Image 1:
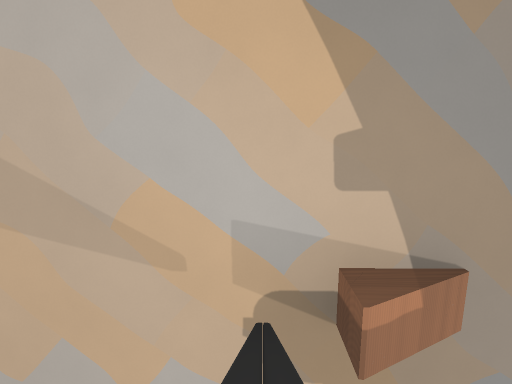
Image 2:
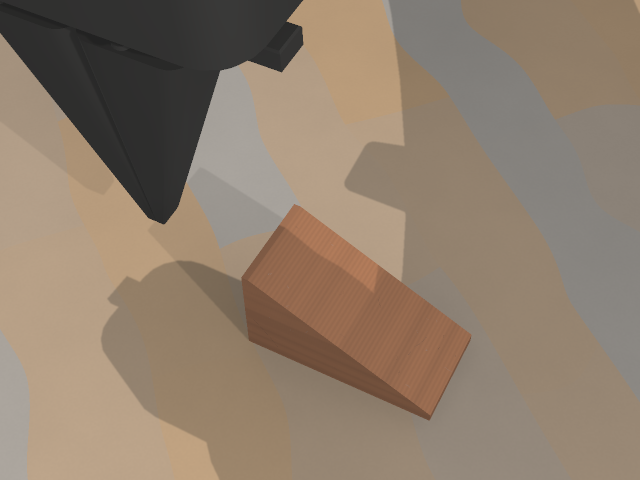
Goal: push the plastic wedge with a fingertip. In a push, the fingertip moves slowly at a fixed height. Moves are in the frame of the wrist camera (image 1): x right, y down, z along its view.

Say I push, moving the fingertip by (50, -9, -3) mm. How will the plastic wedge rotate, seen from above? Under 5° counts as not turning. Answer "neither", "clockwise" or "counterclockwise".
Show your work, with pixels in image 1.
The push goes from (262, 329) to (392, 311).
In image 1, it goes mostly right.
The center of mass is at (392, 311). Projected to the push's height, it's at (407, 330).
The push's line passes above the center of mass.
Pushing right, above the center of mass, turns it clockwise.
Answer: clockwise
